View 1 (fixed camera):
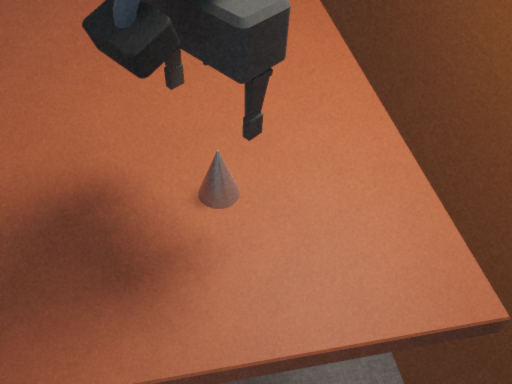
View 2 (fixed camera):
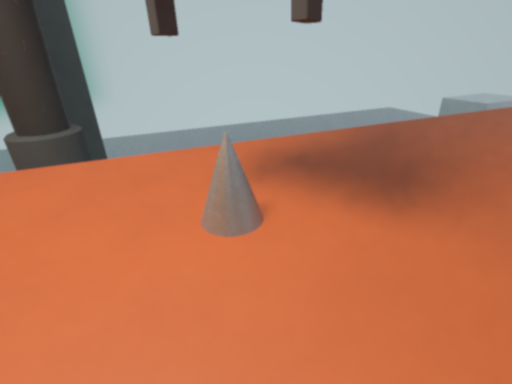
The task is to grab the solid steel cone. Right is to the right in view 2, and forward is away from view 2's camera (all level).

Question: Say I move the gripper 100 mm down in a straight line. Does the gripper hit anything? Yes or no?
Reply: No
